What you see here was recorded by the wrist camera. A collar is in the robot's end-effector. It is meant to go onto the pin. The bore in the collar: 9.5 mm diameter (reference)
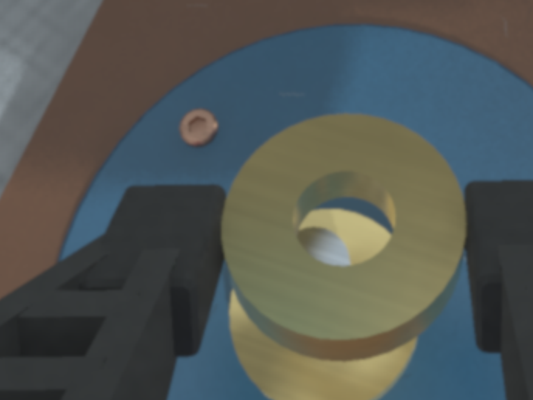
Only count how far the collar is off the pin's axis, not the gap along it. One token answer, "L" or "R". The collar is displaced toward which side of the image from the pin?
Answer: R

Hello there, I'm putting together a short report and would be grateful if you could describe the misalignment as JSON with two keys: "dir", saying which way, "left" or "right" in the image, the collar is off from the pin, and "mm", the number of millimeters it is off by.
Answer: {"dir": "right", "mm": 3.7}

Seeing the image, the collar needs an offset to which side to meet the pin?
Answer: The left

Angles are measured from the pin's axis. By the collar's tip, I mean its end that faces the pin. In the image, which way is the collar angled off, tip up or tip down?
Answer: Tip down
